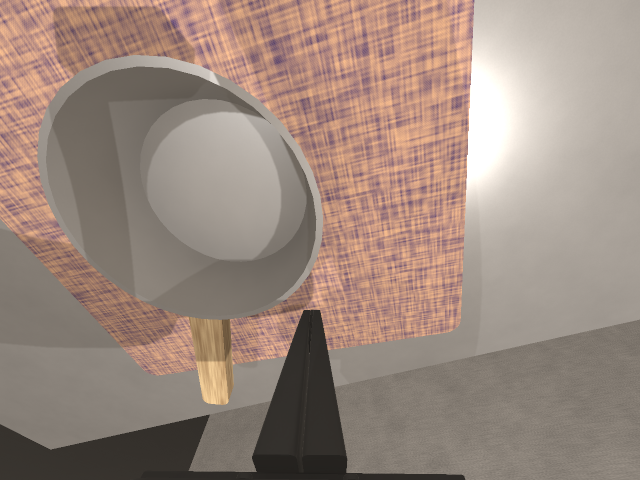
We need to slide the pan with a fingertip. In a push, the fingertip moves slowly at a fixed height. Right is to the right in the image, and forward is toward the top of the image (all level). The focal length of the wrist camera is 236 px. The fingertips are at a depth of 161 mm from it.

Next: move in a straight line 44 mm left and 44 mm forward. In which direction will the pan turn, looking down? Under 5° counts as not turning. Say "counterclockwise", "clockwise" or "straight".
straight
